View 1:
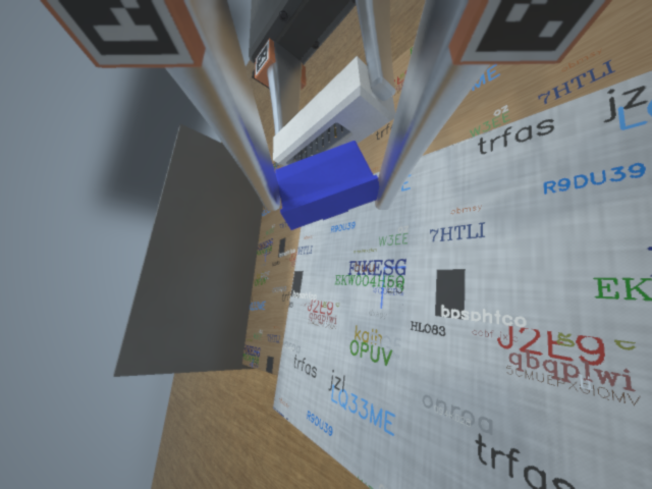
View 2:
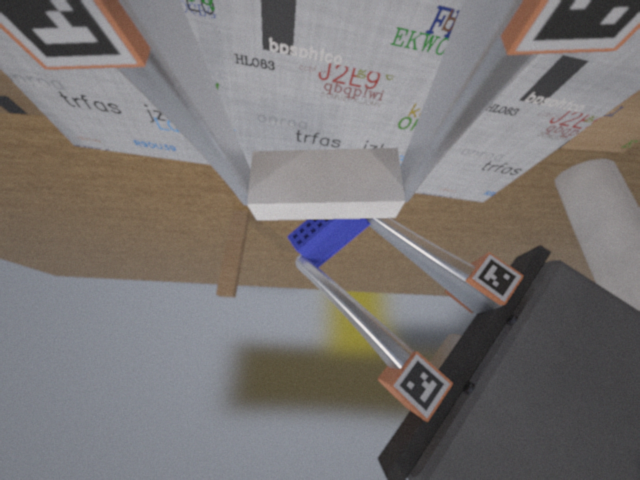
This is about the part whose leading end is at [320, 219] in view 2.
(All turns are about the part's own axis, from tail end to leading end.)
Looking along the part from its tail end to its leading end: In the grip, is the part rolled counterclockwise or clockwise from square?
Counterclockwise
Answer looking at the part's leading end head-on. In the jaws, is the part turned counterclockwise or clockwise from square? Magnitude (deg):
Clockwise, 14°
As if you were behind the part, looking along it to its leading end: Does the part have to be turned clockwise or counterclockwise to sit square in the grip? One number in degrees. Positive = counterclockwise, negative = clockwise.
-14
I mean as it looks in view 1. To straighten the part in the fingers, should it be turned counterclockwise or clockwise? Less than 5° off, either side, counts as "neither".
Clockwise
